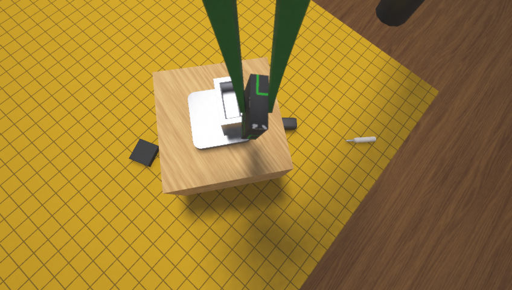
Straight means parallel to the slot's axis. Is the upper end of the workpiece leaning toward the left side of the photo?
No
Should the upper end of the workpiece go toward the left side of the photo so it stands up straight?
Yes
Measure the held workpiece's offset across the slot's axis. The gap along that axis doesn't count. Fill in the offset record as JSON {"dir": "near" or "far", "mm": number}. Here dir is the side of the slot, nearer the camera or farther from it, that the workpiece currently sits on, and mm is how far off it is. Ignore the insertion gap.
{"dir": "near", "mm": 36}
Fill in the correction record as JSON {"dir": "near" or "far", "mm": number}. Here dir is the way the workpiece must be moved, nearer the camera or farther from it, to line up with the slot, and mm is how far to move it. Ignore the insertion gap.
{"dir": "far", "mm": 36}
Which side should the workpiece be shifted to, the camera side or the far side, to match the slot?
The far side, 36 mm.
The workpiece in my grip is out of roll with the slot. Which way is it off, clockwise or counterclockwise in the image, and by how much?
Clockwise, by 11°.
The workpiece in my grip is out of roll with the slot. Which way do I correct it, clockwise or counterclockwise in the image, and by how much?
Counterclockwise, by 11°.
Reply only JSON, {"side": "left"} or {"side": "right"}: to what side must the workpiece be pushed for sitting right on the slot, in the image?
{"side": "left"}
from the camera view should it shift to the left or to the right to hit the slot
to the left
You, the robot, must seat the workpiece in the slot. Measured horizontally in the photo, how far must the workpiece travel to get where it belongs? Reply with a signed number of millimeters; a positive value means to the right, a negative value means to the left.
-19 mm
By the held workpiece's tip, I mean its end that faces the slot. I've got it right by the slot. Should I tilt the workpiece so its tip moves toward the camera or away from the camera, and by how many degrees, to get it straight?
Tip toward the camera, 8°
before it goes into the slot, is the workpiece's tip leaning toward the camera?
no
